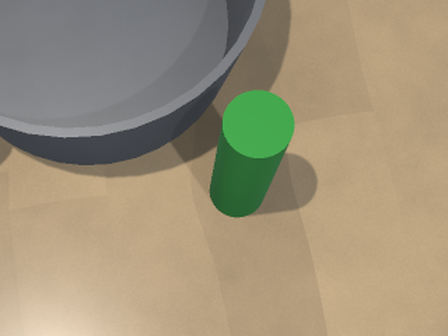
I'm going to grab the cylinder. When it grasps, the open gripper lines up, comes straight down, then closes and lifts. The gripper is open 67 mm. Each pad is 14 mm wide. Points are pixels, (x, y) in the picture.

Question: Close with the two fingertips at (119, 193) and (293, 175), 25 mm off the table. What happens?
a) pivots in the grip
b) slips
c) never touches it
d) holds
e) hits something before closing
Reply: d
